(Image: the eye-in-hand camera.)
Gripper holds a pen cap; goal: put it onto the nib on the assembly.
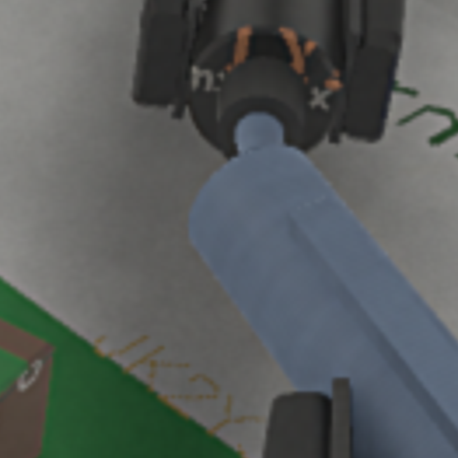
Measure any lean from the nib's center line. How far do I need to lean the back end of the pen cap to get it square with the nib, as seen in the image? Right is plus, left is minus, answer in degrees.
-32°

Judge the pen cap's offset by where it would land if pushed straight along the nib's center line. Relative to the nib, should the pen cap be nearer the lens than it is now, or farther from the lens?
Farther

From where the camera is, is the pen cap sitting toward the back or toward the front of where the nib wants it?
front

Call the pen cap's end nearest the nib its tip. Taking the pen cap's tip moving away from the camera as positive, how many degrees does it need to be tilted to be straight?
11°

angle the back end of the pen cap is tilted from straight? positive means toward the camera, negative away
-11°
